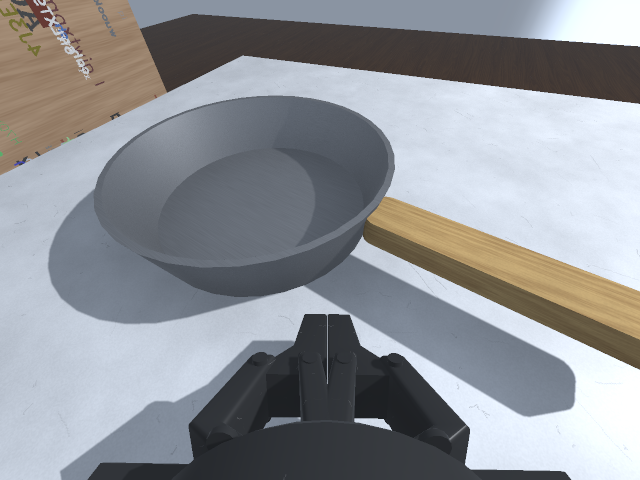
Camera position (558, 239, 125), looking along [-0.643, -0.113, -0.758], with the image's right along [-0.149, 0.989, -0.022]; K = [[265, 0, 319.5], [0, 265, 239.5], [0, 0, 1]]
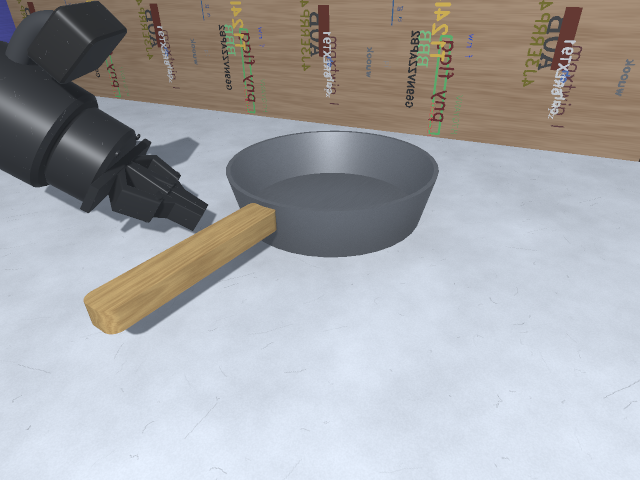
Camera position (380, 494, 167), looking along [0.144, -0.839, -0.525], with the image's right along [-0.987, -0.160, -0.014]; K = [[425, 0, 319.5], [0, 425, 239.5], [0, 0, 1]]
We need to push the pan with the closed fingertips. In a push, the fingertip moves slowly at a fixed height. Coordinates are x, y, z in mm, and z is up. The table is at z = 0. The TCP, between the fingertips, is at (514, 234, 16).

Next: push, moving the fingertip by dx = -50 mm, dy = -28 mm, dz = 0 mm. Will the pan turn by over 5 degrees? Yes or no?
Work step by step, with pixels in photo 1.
The push goes from (327, 330) to (288, 236).
In photo 1, it goes mostly up.
The center of mass is at (270, 194).
The push's line passes through the center of mass.
Pushing up, through the center of mass, slides it with almost no turn.
Answer: No

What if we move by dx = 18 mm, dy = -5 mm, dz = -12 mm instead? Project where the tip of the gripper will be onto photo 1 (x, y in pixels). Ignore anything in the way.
(309, 382)

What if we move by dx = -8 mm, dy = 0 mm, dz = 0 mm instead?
(329, 313)

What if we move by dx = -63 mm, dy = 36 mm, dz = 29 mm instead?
(419, 187)

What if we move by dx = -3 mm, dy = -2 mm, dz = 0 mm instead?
(322, 323)

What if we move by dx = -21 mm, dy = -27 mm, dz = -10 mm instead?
(280, 290)

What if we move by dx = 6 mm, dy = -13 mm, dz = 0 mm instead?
(293, 341)

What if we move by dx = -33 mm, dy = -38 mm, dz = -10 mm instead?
(266, 269)
